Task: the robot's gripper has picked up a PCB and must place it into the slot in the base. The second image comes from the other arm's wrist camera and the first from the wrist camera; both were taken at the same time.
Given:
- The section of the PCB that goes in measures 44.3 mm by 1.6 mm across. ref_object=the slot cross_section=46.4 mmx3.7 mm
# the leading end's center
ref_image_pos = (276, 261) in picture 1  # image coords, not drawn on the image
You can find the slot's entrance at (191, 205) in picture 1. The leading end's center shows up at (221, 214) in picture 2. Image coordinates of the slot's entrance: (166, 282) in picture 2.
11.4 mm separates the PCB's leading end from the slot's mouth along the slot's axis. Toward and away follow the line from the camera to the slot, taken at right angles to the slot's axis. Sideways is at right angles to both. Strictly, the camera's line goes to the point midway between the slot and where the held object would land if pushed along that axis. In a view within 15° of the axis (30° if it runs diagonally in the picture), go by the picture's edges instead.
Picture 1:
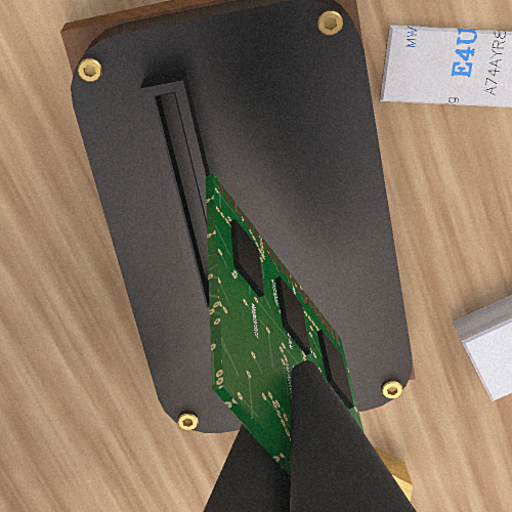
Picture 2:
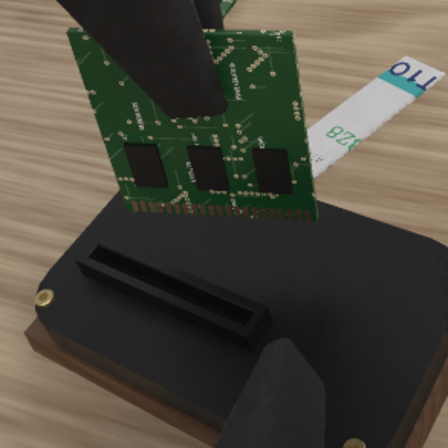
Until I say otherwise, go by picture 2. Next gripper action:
Swing the PCB's rear end 4° to the left, pivoting on its leading end. Twist it 22° clockwise, as seen from its rear end. Shift the PCB 17.2 mm to the left and 1.5 mm toward the viewer. Then push it straight in.
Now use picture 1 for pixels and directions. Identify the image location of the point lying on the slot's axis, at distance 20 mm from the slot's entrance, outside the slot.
(184, 257)
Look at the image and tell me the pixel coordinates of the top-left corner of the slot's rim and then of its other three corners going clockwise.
(154, 97), (173, 93), (225, 303), (207, 306)
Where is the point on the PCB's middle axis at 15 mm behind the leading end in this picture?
(284, 311)
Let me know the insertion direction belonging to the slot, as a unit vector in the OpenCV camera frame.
[0.02, -0.36, 0.93]
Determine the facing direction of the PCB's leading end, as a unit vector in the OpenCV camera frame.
[-0.04, -0.42, 0.91]
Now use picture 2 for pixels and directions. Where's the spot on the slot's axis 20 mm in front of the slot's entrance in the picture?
(140, 226)
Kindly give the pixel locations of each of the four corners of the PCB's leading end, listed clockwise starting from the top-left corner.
(130, 206), (317, 216), (316, 222), (128, 211)
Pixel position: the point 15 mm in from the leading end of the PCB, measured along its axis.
(210, 168)
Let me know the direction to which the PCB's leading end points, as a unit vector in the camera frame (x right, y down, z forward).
[0.10, 0.78, 0.62]
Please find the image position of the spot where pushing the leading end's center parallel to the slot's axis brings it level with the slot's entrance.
(233, 245)
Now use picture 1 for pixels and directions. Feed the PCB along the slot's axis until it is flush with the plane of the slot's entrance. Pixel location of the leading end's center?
(274, 231)
